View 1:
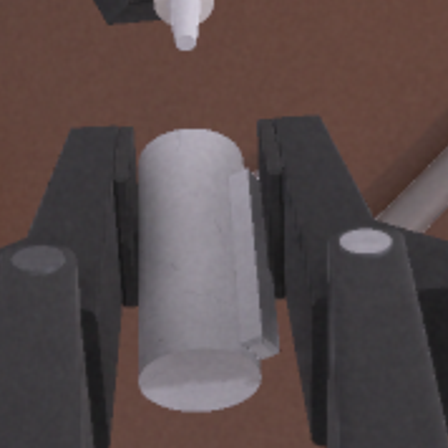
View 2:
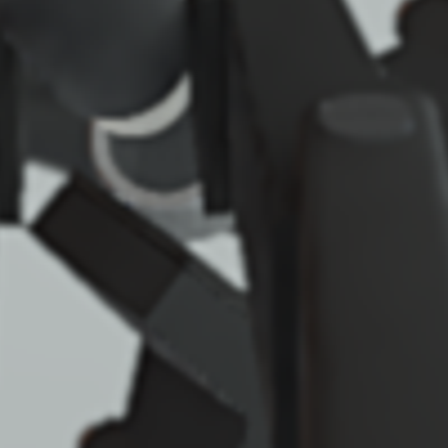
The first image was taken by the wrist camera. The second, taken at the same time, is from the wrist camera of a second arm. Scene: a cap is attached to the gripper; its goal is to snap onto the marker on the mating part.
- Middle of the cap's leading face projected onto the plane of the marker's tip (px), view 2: (140, 94)
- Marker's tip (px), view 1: (185, 43)
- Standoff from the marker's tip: 22 mm
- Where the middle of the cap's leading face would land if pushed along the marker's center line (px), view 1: (185, 44)
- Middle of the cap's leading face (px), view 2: (164, 136)
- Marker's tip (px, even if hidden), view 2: (144, 95)
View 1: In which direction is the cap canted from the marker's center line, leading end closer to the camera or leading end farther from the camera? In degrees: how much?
0.0°
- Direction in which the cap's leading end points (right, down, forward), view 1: [-0.01, -0.63, 0.78]
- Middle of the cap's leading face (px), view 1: (190, 163)
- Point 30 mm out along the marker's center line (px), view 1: (193, 210)
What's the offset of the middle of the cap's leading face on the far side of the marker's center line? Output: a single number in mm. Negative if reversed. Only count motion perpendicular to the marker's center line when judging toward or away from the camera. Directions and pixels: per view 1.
0
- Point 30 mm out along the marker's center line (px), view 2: (174, 149)
